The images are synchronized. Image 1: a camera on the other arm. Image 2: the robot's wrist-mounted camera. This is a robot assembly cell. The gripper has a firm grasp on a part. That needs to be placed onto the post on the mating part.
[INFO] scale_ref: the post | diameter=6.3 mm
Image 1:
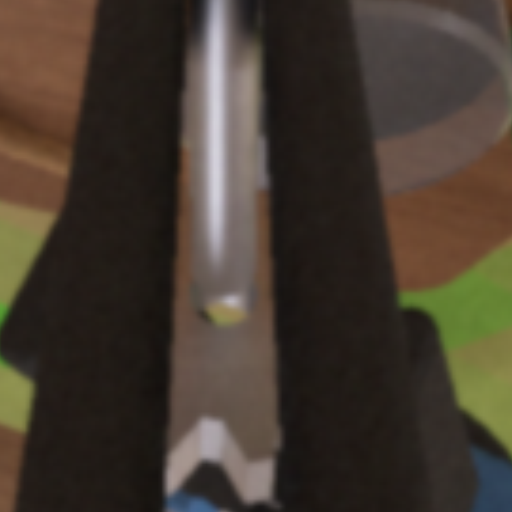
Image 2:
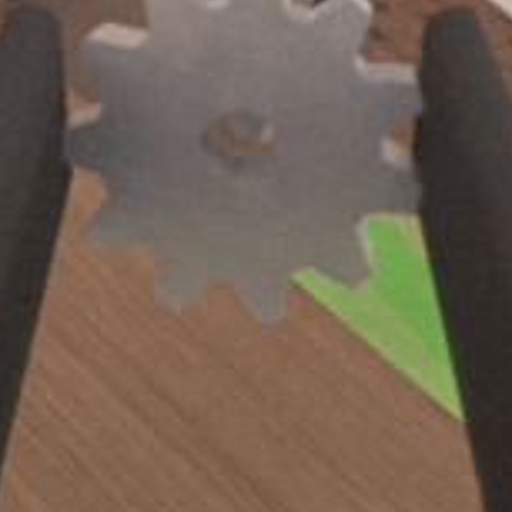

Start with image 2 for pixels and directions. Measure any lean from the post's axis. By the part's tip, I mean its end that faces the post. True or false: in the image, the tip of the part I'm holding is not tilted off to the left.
True
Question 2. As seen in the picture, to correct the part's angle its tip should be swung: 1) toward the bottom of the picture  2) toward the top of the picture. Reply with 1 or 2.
1
